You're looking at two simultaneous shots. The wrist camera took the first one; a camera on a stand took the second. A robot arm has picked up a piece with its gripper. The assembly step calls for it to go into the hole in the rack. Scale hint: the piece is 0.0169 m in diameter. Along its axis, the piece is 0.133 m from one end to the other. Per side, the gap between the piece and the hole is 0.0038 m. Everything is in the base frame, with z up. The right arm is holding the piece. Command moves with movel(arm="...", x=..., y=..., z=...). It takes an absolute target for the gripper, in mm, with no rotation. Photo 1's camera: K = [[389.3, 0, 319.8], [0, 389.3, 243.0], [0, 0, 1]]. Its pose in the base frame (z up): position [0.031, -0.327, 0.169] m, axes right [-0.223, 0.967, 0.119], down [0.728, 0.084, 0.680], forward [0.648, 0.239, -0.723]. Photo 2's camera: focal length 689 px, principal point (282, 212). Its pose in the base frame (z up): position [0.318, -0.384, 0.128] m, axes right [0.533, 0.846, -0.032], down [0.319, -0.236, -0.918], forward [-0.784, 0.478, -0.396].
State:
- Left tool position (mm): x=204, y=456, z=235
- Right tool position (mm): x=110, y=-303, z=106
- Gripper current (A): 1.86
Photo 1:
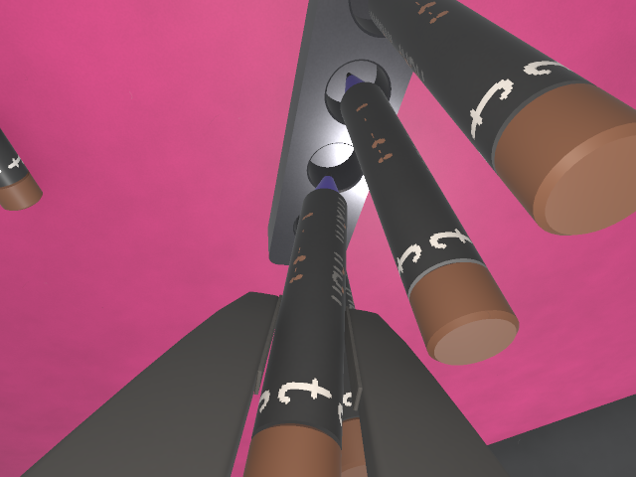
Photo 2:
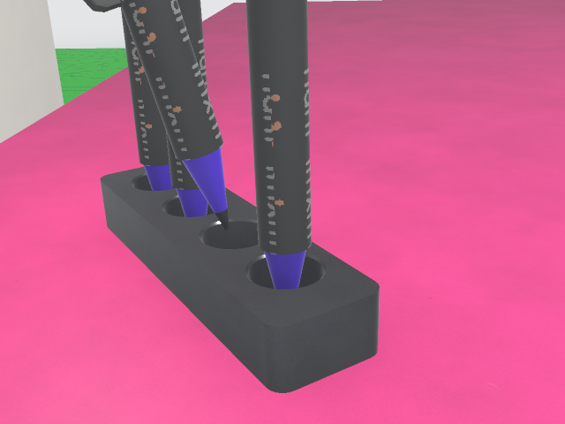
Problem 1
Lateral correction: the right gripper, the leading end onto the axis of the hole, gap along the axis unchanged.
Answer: movel(arm="right", x=109, y=-299, z=106)
